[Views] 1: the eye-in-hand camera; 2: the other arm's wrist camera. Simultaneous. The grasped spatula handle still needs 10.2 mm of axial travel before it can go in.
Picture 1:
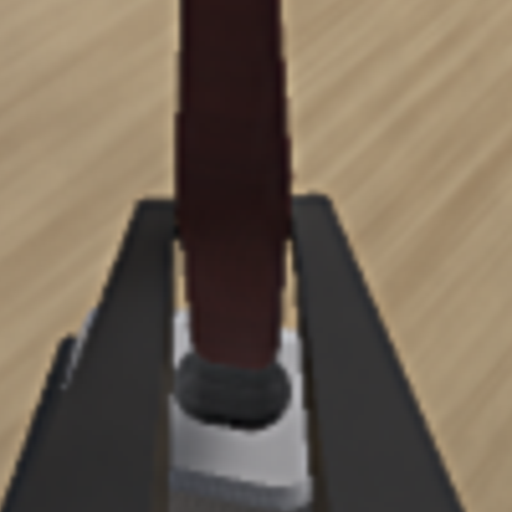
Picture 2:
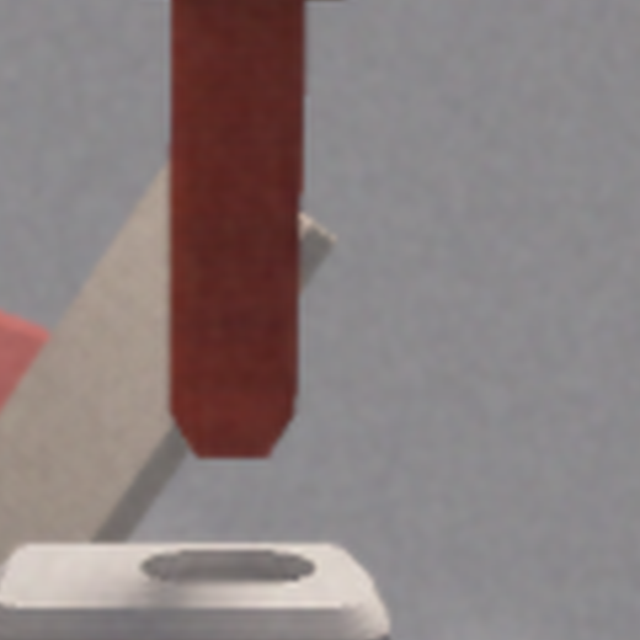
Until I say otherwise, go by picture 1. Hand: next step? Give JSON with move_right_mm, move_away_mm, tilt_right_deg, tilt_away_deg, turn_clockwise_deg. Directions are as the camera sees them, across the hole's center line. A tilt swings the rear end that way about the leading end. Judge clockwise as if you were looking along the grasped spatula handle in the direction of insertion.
{"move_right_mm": -0.7, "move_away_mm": -1.4, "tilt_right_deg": 0, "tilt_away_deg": 0, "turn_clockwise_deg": 0}
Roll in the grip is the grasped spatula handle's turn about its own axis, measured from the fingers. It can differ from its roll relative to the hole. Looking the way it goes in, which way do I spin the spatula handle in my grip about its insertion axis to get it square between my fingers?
Counterclockwise
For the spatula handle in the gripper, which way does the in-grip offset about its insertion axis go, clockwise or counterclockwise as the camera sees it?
clockwise
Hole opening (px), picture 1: (231, 386)
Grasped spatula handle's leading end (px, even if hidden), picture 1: (235, 351)
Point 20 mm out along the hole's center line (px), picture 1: (229, 335)
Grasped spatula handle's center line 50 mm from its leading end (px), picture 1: (233, 178)
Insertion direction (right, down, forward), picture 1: [0.02, 0.53, 0.85]
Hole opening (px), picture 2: (227, 566)
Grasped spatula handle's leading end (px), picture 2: (231, 454)
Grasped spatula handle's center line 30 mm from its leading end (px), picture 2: (237, 116)
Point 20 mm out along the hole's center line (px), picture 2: (229, 349)
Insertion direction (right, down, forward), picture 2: [0.00, 0.98, 0.22]
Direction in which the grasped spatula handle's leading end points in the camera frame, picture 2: [-0.01, 0.98, 0.22]
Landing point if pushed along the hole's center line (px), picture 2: (230, 561)
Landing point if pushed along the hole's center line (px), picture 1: (236, 376)
